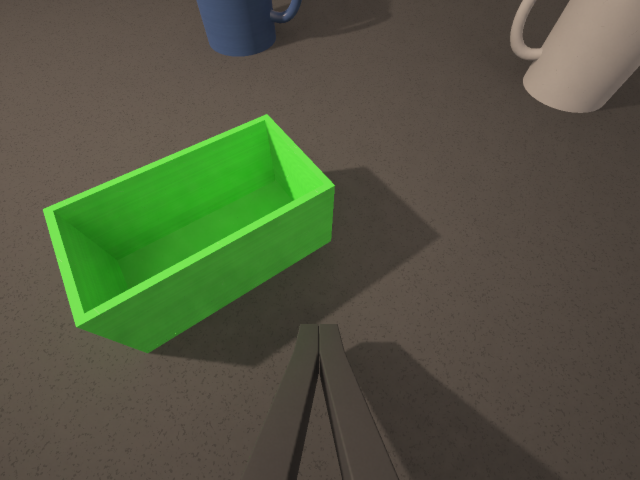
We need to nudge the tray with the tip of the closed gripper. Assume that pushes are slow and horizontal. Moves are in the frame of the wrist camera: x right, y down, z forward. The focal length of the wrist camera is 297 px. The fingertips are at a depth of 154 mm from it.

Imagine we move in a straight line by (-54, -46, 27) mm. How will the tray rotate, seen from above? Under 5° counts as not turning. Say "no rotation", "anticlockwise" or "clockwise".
no rotation

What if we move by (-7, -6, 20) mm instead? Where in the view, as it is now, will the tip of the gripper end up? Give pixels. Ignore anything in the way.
(306, 314)
